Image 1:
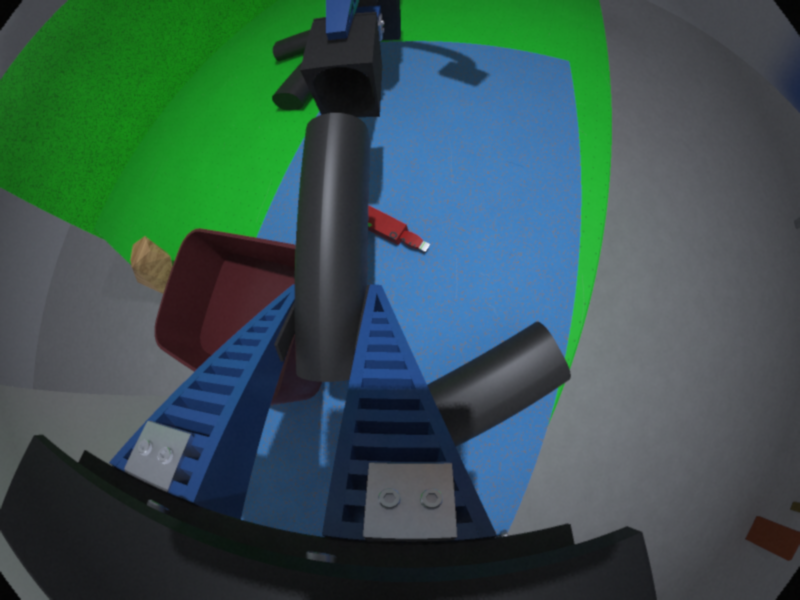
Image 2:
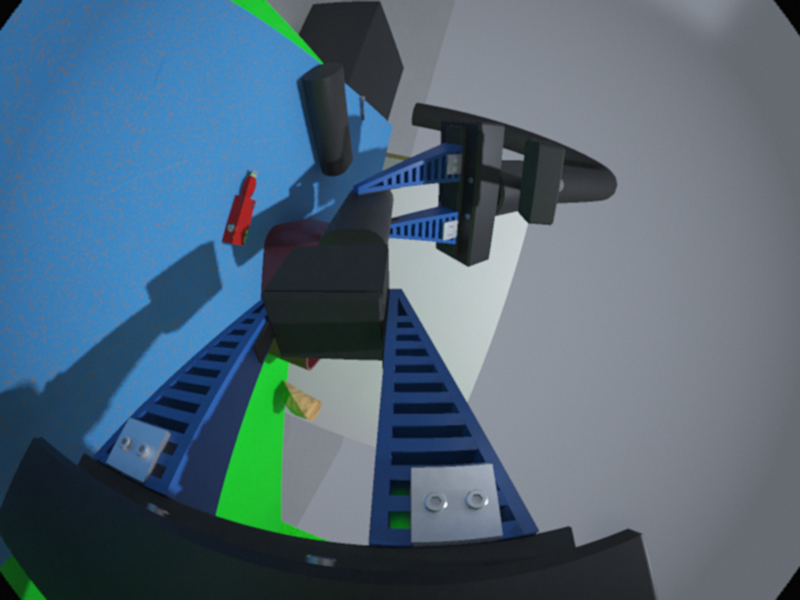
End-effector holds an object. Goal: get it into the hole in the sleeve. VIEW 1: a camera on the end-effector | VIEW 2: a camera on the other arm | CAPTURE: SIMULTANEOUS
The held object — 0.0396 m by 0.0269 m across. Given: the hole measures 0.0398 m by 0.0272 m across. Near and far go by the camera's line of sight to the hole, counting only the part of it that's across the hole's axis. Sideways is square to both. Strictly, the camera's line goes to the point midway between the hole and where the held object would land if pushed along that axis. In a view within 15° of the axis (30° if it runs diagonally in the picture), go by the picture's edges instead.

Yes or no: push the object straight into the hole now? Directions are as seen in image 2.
Yes. It's lined up and straight, so push it straight in.
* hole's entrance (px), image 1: (344, 94)
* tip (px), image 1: (339, 136)
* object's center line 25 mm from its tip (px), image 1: (336, 186)
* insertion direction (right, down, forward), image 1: [0.01, -1.00, -0.01]
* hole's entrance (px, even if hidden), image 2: (343, 274)
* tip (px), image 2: (351, 251)
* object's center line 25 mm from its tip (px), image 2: (357, 234)
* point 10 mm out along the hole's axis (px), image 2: (346, 265)
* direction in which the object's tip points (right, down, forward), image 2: [-0.02, 0.58, -0.81]
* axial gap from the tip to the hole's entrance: 26 mm
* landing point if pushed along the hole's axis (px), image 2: (343, 274)
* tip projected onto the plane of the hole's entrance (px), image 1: (344, 94)

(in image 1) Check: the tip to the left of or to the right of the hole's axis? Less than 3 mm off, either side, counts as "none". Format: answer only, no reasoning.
none
